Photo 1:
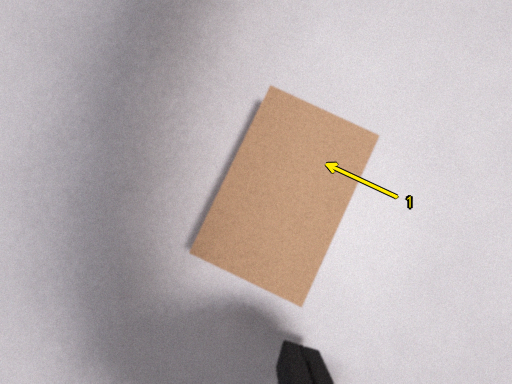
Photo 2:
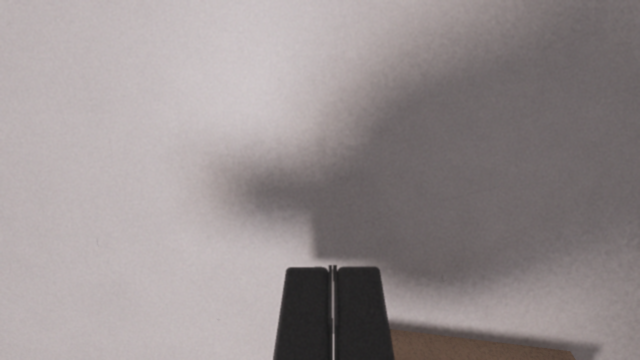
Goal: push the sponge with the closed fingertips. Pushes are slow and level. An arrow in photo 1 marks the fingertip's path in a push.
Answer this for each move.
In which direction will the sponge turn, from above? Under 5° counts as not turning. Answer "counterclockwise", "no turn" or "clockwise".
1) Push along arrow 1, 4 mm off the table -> counterclockwise
